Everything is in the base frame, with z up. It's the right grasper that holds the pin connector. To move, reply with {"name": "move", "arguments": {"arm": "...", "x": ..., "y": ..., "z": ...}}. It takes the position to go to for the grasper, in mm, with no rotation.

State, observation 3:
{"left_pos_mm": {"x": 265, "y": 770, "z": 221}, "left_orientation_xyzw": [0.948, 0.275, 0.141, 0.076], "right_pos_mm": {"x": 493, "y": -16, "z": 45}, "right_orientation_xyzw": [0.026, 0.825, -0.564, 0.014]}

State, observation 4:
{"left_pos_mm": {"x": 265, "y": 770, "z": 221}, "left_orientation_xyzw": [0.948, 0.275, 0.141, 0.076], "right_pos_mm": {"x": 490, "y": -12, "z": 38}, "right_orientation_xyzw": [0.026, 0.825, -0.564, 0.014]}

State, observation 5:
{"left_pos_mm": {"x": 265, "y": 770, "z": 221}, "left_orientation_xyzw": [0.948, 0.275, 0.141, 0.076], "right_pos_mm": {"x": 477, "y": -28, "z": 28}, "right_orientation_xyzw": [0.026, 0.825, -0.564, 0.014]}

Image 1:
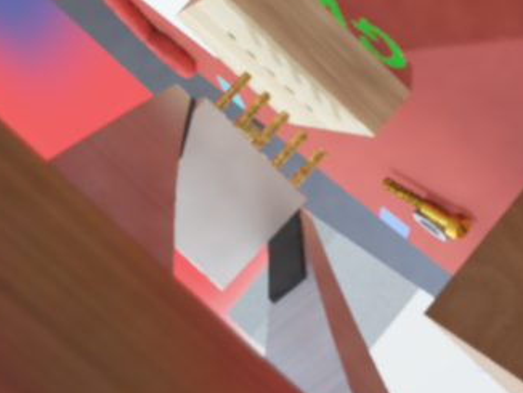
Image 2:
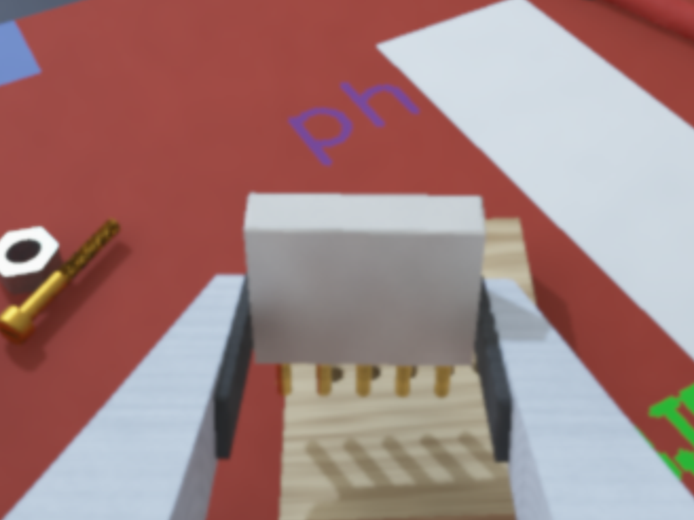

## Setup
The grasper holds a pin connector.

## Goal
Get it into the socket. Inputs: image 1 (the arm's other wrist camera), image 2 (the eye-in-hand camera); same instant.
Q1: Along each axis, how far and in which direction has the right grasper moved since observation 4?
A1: {"x": -13, "y": -16, "z": -10}
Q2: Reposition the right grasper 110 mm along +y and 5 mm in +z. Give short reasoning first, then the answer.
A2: Now at {"x": 477, "y": -28, "z": 28}
Move by {"x": 0, "y": 110, "z": 5}
x: 477 + 0 = 477
y: -28 + 110 = 82
z: 28 + 5 = 33
So: {"name": "move", "arguments": {"arm": "right", "x": 477, "y": 82, "z": 33}}
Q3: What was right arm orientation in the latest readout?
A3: [0.026, 0.825, -0.564, 0.014]
